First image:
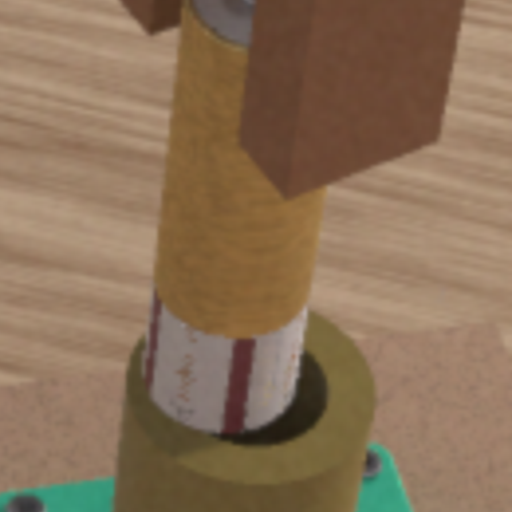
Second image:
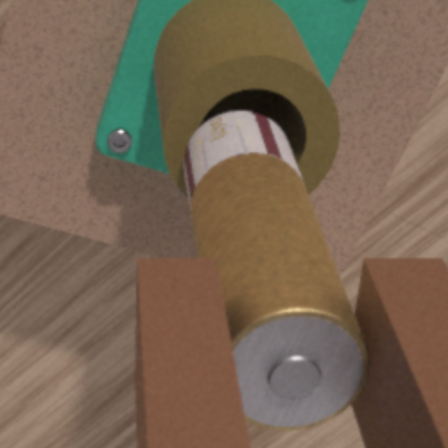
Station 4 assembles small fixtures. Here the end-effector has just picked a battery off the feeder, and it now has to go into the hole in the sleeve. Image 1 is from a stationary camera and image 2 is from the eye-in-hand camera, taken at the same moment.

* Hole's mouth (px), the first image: [251, 386]
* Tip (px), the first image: [218, 376]
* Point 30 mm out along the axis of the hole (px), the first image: [273, 236]
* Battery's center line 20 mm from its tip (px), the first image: [232, 276]
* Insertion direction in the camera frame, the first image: [-0.05, 0.67, 0.74]
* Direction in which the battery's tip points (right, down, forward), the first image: [-0.05, 0.67, 0.74]
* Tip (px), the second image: [236, 160]
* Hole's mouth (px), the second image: [251, 140]
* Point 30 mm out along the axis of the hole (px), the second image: [273, 211]
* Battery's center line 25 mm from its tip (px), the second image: [252, 220]
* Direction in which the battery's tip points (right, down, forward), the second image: [0.00, -0.53, 0.85]
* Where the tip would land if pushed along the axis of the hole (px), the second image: [236, 157]
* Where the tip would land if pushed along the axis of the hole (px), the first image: [218, 382]
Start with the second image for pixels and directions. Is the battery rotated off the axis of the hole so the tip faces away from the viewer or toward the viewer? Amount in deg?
0°
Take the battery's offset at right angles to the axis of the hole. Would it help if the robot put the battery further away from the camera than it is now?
No
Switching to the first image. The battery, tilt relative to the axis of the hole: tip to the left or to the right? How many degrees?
0°
